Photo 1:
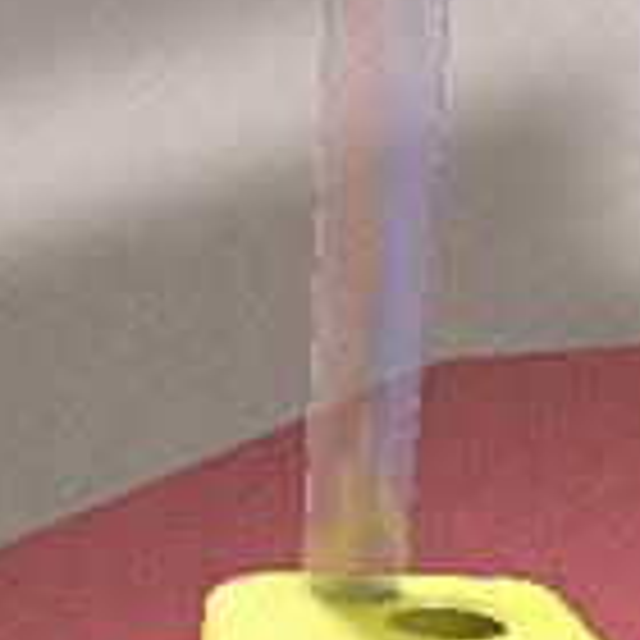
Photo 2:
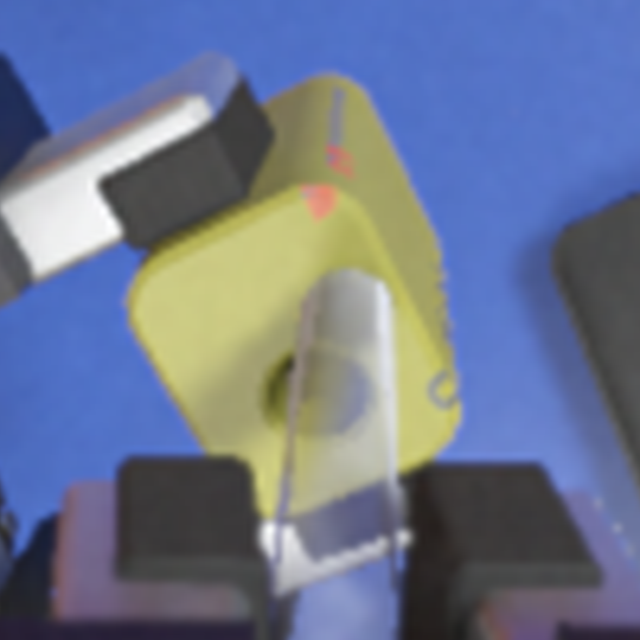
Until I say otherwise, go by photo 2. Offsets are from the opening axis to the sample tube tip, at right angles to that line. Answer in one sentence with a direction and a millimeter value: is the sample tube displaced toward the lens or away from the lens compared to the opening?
It is displaced 10 mm toward the lens.
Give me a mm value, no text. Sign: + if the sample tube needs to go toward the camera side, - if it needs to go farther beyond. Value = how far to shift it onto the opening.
-10
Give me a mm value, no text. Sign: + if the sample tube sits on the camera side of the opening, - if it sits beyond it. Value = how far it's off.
10
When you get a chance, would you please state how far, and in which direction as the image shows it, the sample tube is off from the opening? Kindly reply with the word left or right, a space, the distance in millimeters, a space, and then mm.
right 2 mm
